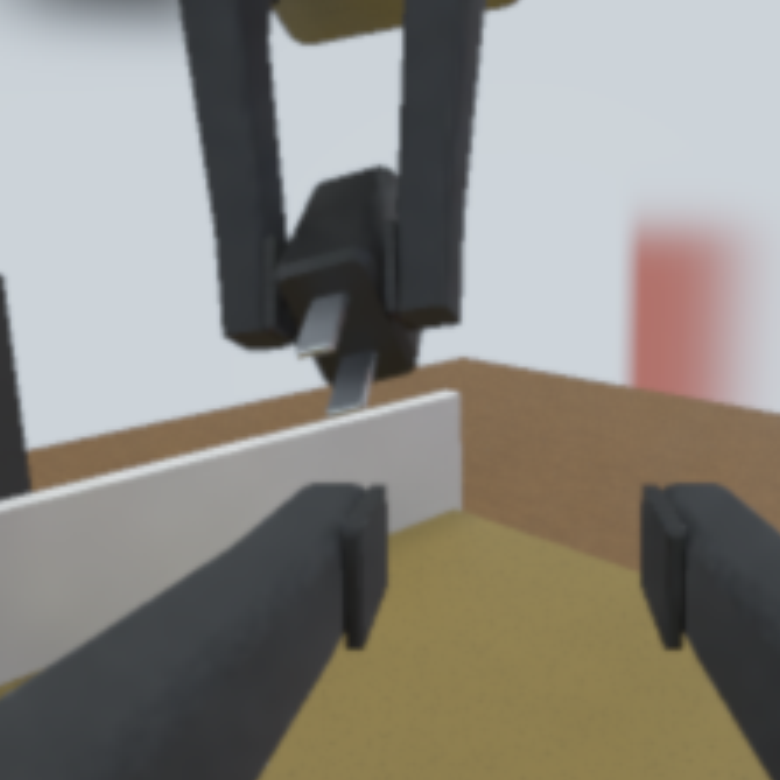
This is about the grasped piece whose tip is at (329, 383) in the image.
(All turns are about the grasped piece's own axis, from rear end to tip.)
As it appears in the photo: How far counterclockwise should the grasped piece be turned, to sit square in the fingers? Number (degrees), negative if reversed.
-5
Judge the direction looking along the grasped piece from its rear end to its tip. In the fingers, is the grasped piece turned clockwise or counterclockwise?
Clockwise
